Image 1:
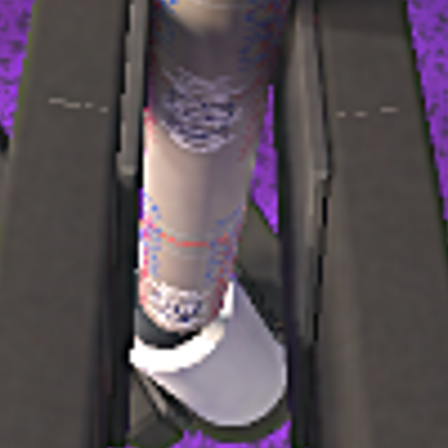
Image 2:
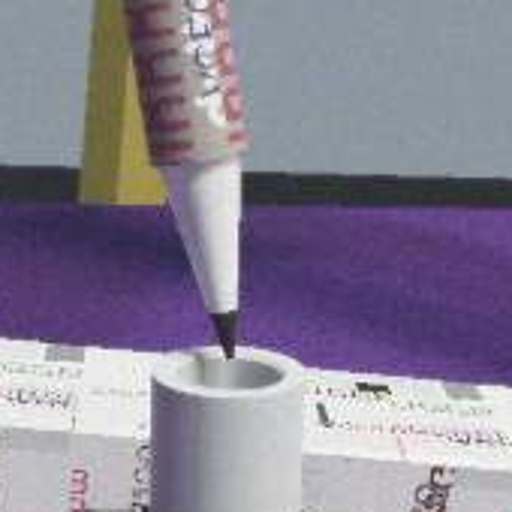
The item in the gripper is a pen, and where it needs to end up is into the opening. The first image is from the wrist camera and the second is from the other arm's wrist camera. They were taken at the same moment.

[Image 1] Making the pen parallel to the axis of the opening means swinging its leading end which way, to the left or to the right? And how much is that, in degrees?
12° right

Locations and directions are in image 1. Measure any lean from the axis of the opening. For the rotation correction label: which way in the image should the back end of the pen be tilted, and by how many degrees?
Left, 12°

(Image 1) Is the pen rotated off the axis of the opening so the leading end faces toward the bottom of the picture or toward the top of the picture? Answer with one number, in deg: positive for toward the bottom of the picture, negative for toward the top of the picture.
+1

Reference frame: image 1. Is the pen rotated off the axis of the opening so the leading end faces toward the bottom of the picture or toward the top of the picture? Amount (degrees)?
1° down

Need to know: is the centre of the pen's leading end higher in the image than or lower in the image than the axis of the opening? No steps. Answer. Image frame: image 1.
Lower

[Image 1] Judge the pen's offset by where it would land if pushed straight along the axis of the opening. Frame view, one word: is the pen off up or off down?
down

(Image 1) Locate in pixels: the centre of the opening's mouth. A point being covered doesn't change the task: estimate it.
(167, 302)

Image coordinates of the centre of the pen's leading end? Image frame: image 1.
(179, 324)

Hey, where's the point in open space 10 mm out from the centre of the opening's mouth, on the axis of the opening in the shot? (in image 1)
(145, 281)

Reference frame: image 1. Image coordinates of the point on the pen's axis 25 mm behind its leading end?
(186, 265)

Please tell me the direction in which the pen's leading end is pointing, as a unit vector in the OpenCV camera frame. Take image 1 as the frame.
[-0.10, 0.46, 0.88]

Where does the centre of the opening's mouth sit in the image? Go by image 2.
(229, 370)

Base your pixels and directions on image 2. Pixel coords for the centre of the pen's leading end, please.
(230, 358)

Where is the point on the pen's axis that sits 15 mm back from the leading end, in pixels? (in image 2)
(200, 174)

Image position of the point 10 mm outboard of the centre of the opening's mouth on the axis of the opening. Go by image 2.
(233, 249)

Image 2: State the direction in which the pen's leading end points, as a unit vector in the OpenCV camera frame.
[0.14, 0.95, 0.29]

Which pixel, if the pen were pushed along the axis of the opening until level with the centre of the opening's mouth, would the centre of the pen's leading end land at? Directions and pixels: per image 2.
(230, 360)

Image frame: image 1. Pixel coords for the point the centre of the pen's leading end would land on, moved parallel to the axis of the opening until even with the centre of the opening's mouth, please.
(179, 325)
